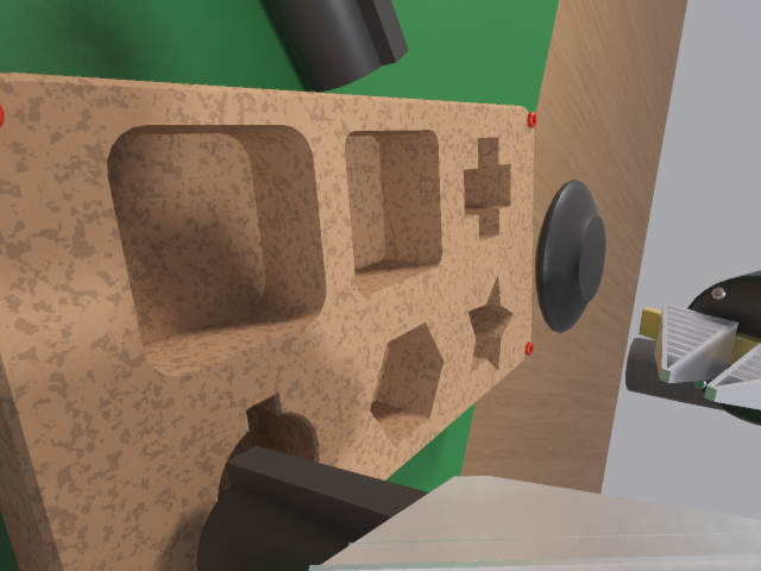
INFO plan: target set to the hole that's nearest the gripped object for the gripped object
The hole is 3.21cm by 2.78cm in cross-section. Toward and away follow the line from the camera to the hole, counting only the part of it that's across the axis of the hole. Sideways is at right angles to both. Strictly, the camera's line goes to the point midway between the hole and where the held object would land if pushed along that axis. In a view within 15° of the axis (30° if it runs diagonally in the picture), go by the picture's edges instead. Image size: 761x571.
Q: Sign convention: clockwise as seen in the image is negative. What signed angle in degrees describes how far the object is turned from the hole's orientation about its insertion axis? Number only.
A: -2
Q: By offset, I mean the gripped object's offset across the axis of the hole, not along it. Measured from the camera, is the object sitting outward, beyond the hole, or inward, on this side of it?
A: Inward
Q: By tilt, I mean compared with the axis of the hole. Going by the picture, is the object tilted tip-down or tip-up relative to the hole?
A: tip-down
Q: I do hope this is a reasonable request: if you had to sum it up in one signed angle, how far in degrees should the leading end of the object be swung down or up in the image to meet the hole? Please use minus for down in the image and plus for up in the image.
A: +6°
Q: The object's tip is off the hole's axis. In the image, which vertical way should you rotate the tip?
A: Up
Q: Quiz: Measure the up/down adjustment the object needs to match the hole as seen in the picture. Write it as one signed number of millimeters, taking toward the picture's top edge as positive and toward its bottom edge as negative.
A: +11.3 mm
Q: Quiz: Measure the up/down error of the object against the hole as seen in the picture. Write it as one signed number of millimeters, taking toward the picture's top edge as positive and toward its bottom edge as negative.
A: -11.3 mm
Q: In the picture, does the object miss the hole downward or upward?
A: It misses downward in the picture.
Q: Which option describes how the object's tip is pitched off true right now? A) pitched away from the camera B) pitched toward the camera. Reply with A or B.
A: A
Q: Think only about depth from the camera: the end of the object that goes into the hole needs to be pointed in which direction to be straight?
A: Toward the camera
